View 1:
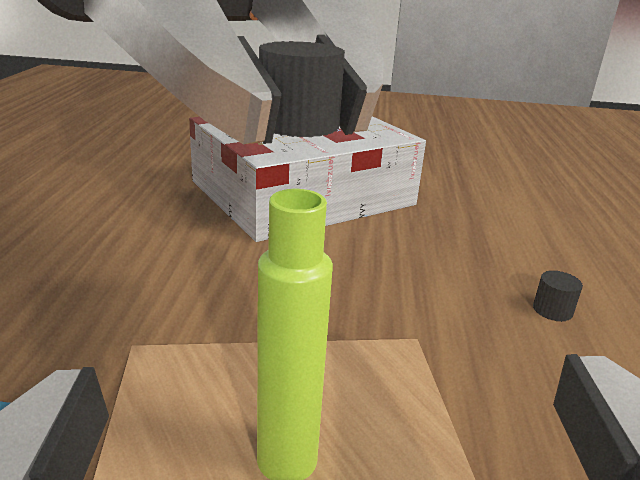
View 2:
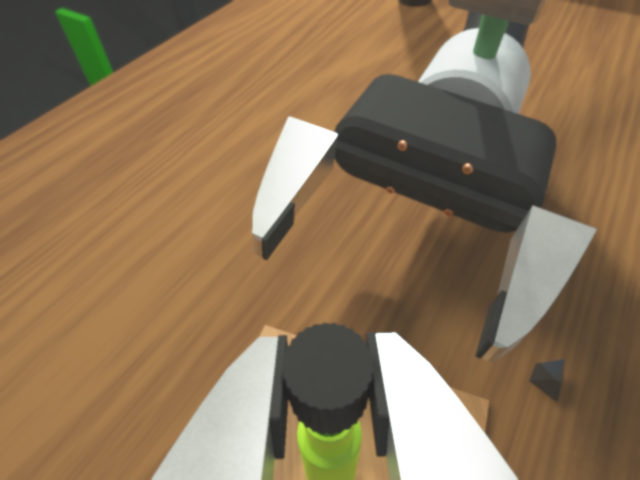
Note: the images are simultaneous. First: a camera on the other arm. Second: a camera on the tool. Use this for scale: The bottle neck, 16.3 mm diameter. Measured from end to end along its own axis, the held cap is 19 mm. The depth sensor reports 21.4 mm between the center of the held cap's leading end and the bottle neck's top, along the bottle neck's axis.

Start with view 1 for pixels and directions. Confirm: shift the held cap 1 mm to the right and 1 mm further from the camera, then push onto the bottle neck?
Not yet. That move goes the wrong way. Shift the held cap 1 mm to the right and 1 mm nearer to the camera. Then push it straight on.
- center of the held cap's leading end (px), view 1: (299, 124)
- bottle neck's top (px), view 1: (298, 199)
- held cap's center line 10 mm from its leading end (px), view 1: (300, 86)
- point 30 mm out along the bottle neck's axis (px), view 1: (302, 93)
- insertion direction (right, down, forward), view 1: [-0.06, 0.88, 0.47]
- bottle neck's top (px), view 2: (328, 414)
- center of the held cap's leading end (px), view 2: (328, 393)
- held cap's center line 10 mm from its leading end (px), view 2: (328, 378)
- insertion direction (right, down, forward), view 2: [0.03, 0.63, 0.78]
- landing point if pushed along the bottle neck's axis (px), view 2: (329, 418)
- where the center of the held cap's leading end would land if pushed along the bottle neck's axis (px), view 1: (296, 198)
